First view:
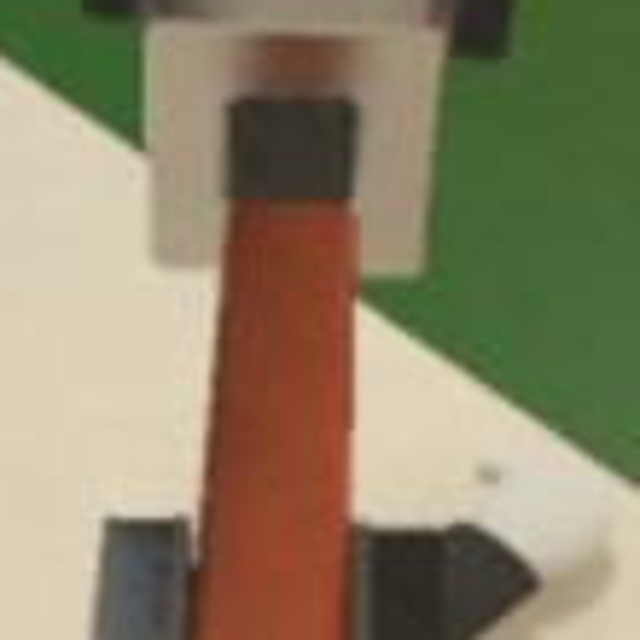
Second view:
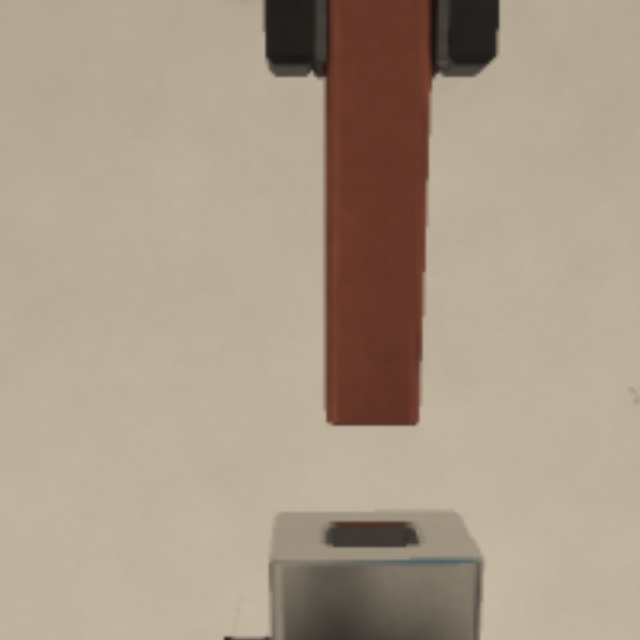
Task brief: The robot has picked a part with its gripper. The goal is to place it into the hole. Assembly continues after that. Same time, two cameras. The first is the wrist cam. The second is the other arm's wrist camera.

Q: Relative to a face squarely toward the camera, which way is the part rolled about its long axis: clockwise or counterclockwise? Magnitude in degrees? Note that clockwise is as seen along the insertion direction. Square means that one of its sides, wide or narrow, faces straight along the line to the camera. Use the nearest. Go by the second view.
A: Counterclockwise, 3°

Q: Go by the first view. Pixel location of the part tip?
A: [289, 256]

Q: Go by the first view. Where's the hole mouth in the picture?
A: [290, 159]

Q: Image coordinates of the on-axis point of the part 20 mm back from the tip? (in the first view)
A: [278, 456]

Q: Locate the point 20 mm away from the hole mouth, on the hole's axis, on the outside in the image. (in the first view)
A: [283, 339]

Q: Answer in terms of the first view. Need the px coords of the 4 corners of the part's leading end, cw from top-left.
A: [225, 198], [359, 203], [351, 311], [223, 306]

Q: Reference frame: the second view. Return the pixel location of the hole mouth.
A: [372, 533]

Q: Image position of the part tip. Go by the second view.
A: [371, 418]

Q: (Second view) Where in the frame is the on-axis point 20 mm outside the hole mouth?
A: [374, 324]

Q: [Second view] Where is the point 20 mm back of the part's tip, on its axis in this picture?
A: [375, 188]

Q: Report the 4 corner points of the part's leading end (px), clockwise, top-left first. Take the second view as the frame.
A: [325, 411], [412, 411], [420, 425], [326, 425]

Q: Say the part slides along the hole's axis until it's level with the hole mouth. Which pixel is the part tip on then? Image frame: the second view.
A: [370, 533]

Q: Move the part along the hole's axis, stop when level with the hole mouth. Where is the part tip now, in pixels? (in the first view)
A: [293, 157]
